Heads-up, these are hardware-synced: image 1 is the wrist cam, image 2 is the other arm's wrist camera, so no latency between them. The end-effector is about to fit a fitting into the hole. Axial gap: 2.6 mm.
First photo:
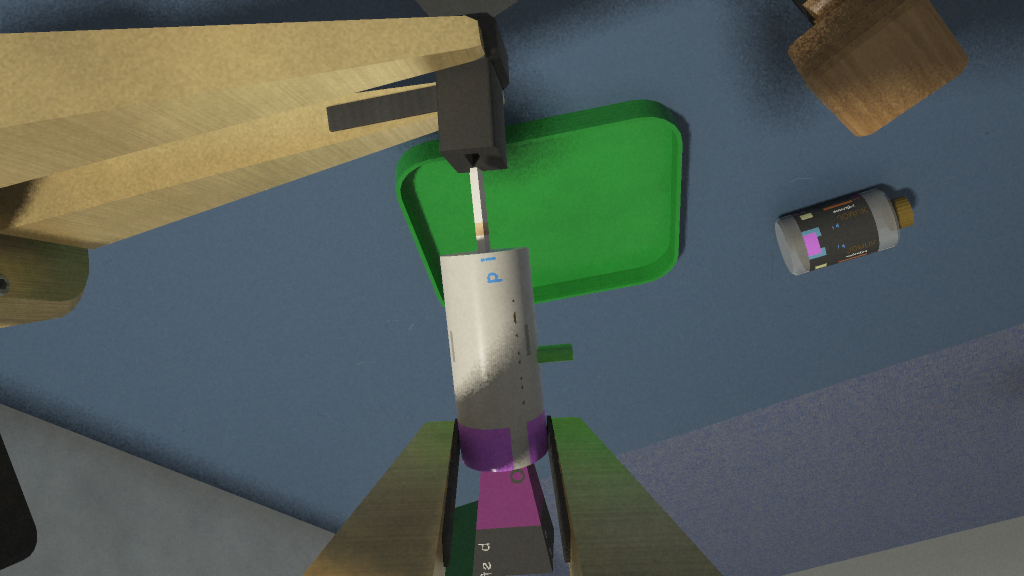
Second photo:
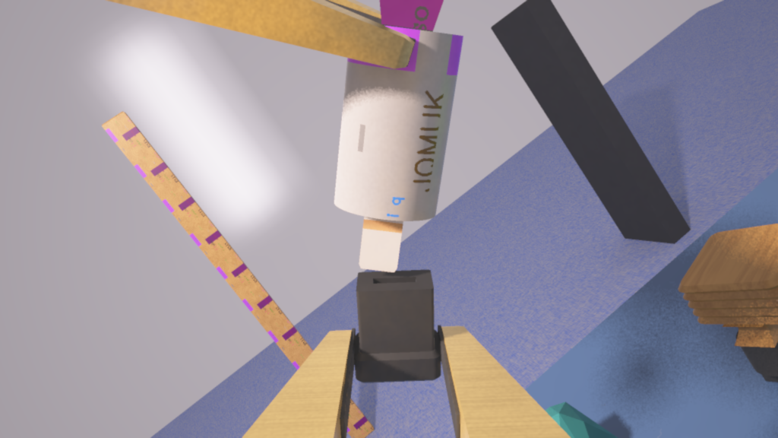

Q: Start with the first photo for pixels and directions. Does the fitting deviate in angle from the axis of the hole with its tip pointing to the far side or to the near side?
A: near side
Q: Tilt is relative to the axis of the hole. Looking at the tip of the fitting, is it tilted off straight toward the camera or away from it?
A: Toward
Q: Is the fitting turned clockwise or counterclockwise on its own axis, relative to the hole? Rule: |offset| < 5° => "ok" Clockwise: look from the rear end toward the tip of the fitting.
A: ok
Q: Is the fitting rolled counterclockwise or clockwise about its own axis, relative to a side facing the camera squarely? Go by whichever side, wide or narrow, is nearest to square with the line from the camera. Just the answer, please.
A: counterclockwise
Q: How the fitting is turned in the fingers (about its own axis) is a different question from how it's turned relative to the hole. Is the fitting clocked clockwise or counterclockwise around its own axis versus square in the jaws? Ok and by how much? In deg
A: counterclockwise, 5°
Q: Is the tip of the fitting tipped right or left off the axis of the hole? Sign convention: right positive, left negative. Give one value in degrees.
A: -2
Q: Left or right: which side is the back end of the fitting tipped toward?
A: Right
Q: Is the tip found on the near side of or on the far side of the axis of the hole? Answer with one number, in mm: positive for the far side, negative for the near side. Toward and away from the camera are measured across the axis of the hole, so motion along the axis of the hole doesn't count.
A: -3.9
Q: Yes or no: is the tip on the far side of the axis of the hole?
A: no
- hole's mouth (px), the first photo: (475, 160)
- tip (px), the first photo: (476, 169)
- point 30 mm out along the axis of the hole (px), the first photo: (485, 320)
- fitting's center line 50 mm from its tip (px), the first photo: (503, 437)
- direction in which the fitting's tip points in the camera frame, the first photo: [-0.10, -0.99, -0.08]
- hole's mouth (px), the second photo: (394, 280)
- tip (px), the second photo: (377, 269)
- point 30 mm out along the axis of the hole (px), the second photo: (389, 152)
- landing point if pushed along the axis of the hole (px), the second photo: (378, 279)
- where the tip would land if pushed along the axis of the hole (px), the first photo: (475, 155)
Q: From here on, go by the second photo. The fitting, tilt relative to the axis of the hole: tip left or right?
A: left
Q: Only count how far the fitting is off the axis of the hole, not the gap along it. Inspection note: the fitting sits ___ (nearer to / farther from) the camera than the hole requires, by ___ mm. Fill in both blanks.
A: Farther from, 0.7 mm
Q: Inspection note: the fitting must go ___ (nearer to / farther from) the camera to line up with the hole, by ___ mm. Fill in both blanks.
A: Nearer to, 0.7 mm
